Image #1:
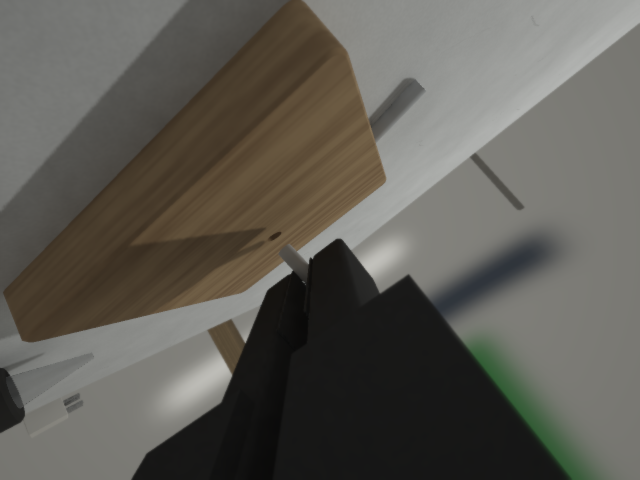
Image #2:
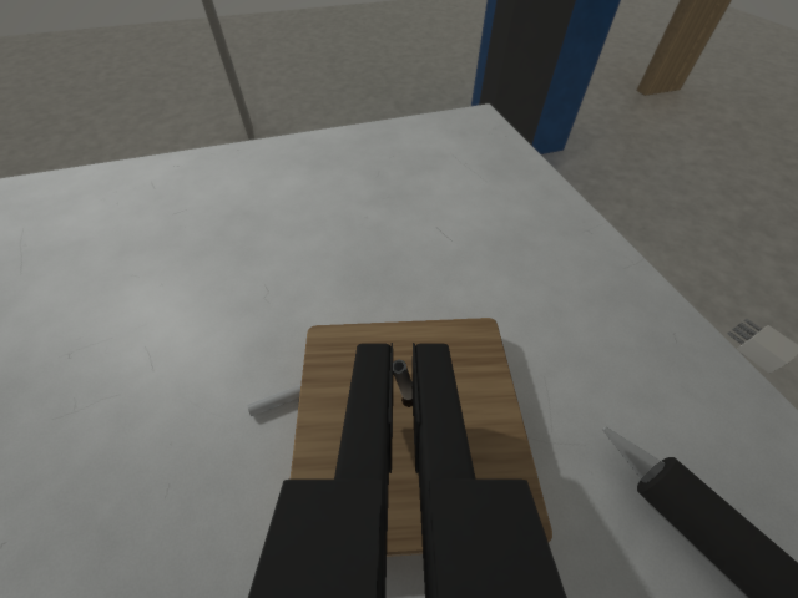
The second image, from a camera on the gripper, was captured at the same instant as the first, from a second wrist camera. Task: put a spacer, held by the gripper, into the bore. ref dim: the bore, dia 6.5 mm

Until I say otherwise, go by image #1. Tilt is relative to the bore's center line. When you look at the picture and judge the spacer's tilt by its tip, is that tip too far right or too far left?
The tip is too far left.
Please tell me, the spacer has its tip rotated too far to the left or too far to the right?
Too far to the left.
